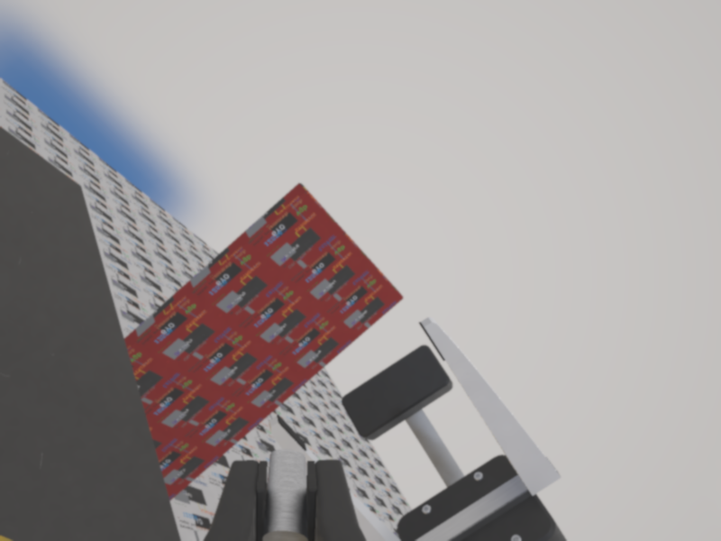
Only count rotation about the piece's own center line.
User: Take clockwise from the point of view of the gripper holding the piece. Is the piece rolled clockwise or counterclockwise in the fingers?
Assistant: Clockwise
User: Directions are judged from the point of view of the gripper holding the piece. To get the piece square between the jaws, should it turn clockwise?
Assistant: No
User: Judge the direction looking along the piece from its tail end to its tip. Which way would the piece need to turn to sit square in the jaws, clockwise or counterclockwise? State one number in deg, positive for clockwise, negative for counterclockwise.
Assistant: -7
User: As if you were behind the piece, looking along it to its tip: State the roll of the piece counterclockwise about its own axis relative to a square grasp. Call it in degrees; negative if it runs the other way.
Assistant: -7
